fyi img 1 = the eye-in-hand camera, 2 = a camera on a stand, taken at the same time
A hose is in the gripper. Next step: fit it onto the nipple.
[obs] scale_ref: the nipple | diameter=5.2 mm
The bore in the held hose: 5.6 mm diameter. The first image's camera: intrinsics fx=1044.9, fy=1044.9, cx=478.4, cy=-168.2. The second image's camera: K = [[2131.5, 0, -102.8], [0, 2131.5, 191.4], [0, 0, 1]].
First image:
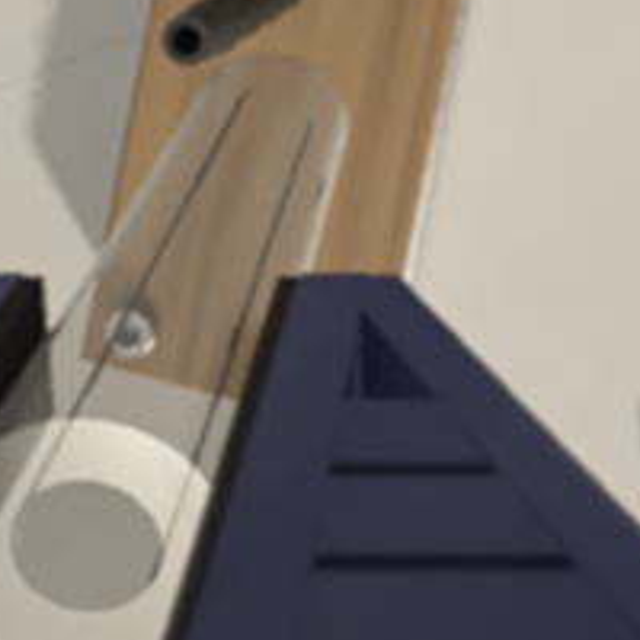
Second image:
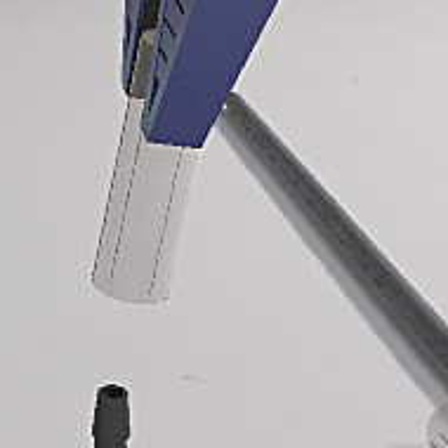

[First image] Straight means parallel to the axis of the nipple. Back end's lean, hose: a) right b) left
a

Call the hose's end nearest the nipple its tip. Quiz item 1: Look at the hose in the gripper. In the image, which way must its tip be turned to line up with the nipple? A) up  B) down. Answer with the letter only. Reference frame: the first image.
B

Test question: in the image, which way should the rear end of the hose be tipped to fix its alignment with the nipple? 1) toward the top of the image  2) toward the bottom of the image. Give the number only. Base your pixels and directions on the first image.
1

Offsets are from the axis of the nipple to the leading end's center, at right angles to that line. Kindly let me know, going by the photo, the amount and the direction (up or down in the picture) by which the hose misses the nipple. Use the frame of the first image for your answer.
Down, 3.3 mm

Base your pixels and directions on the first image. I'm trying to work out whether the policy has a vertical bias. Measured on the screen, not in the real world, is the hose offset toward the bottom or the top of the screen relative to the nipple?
Bottom

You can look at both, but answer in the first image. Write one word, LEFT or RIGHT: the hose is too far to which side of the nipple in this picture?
RIGHT

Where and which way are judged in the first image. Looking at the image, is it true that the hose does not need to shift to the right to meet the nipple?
Yes

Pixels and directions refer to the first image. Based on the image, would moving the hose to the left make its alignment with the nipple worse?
No
